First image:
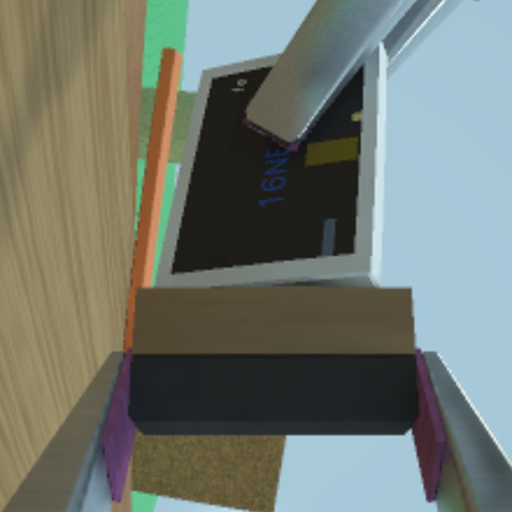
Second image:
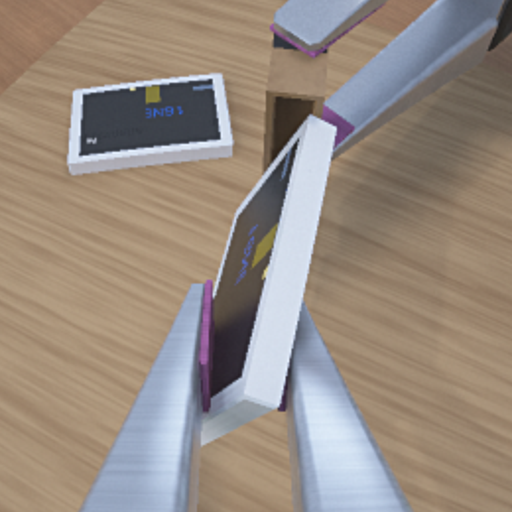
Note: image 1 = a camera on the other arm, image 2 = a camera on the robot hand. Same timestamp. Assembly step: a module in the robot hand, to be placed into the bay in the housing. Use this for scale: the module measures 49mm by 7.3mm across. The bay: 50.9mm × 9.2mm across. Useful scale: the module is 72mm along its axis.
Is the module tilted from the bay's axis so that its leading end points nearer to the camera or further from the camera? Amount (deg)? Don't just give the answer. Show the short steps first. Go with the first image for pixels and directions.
Leading end at (261, 293)
30 mm back along its center line: (276, 181)
If it were straight, that would be at (262, 172)
The difference has a component of 7.3 px further from the camera
At about 2.33 px/mm, that's 7.3 / 2.33 = 3.1 mm
Its rear end leans asin(3.1 / 30) = 6° that way, so its leading end points nearer to the camera
So: 6° nearer
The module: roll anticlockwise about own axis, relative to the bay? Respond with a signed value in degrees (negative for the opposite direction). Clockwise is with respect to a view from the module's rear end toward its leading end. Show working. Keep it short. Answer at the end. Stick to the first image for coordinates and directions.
Across its leading end, its midline runs from (162, 303) to (372, 283)
Matched to the bay, that would run from (150, 283) to (374, 304)
So it's rolled about 21° clockwise
So: -21
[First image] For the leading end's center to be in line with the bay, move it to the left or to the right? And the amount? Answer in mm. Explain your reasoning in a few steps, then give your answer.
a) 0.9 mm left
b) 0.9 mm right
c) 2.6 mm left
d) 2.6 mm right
Leading end at (261, 293), bay at (273, 300)
Gap along the axis ≈ 2.2 mm
Pushed straight in, it lands at (261, 303)
Its miss has a component of 12.3 px to the left
Scale that way ≈ 4.82 px/mm
Offset = 12.3 / 4.82 = 2.6 mm
So: d
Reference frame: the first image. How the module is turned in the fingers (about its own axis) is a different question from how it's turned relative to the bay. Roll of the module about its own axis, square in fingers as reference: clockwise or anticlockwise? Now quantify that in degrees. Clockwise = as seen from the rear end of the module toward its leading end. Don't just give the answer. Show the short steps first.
Across its leading end, its midline runs from (162, 303) to (372, 283)
Square in the fingers, that would run from (149, 282) to (374, 305)
So it's rolled about 22° clockwise
So: 22° clockwise
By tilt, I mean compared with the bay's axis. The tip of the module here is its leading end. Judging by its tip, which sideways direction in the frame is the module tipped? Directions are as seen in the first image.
Left
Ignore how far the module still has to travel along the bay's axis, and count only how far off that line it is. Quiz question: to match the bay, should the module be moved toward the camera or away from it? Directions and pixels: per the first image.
Toward it
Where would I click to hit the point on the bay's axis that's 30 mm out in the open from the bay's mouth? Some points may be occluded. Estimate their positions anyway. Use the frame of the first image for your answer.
(273, 177)
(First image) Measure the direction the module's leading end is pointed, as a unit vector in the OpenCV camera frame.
[-0.10, 0.91, -0.41]
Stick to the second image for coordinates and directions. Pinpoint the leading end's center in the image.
(281, 171)
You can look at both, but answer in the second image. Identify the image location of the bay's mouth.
(288, 159)
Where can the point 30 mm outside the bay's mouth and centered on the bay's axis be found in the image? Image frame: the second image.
(277, 261)
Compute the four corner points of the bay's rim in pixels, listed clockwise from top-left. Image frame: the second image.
(275, 97), (314, 101), (298, 208), (268, 205)
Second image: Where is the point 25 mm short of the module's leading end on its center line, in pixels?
(262, 248)
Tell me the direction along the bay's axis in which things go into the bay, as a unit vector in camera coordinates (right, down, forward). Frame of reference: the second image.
[0.11, -0.93, 0.35]
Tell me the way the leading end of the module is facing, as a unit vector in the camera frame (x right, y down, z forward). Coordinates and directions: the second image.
[0.22, -0.87, 0.44]
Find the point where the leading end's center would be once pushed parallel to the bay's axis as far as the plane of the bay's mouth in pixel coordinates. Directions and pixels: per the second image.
(282, 164)
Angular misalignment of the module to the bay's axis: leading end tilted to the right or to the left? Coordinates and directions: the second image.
right
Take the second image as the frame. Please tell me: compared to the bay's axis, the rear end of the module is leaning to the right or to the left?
left
